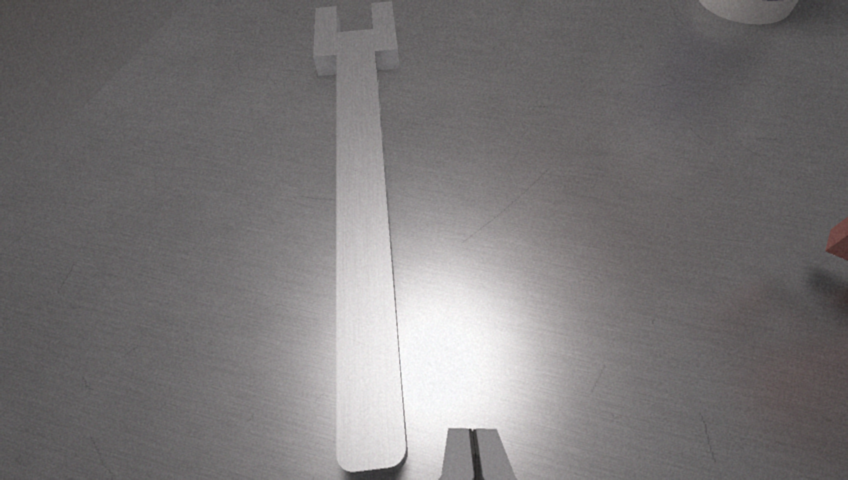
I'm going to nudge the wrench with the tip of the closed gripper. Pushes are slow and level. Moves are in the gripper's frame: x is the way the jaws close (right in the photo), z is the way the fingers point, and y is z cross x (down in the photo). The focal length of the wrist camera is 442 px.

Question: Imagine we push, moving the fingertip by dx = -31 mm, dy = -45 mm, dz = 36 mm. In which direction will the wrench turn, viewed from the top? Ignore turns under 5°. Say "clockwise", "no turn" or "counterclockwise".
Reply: no turn

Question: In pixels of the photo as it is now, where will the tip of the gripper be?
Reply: [389, 292]

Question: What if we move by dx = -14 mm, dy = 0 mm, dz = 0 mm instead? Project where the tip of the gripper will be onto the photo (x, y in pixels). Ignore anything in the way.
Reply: [429, 452]
